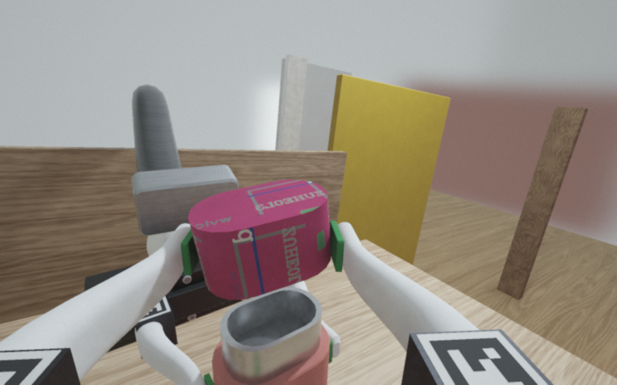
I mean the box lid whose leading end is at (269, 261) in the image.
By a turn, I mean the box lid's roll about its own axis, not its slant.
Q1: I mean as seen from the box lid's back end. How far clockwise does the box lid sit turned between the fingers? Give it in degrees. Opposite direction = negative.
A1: -17
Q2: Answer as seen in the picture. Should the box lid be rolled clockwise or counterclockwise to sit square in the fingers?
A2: clockwise
